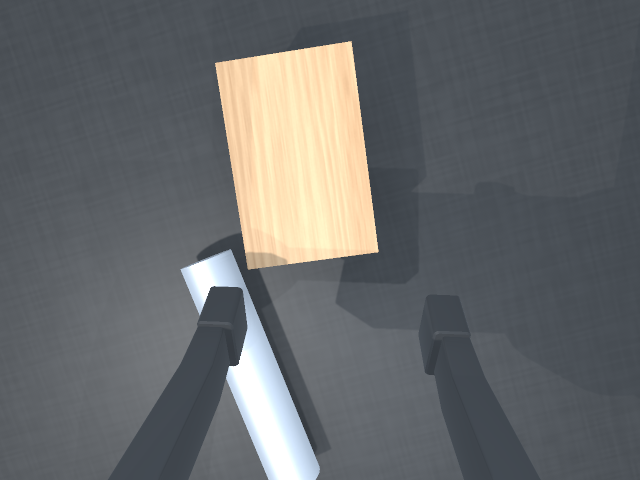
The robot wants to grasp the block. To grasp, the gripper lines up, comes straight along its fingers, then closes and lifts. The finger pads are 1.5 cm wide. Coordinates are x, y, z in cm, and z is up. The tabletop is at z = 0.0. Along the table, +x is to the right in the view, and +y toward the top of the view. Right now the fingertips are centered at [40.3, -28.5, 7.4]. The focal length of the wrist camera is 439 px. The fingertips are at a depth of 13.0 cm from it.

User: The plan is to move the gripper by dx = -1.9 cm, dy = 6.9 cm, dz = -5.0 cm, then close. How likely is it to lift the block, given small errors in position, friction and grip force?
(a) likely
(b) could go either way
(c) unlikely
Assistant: c

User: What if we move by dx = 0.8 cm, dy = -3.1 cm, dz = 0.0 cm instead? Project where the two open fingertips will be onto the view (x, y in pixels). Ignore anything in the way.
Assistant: [275, 409] and [447, 417]

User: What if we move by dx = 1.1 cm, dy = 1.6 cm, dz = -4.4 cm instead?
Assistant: [295, 238] and [428, 243]

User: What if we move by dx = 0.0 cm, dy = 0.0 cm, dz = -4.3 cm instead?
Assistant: [268, 280] and [400, 285]

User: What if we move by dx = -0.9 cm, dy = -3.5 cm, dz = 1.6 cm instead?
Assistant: [202, 450] and [396, 460]

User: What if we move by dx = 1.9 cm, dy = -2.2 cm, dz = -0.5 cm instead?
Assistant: [310, 373] and [479, 381]

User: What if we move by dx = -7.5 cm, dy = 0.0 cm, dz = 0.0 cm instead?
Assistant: [0, 306] and [169, 312]

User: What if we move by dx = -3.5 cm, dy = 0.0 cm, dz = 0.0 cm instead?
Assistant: [128, 307] and [301, 314]

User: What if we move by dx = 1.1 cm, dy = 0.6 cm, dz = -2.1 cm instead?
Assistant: [288, 276] and [441, 281]
